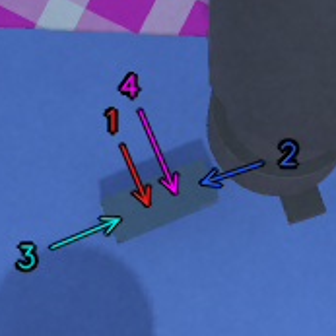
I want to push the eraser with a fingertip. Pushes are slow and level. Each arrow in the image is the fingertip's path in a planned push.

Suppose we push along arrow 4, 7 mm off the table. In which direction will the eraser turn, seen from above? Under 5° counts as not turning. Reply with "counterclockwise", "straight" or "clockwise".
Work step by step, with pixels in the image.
The push goes from (140, 110) to (174, 191).
In the image, it goes mostly down.
The center of mass is at (159, 201).
The push's line passes right of the center of mass.
Pushing down, right of the center of mass, turns it clockwise.
Answer: clockwise
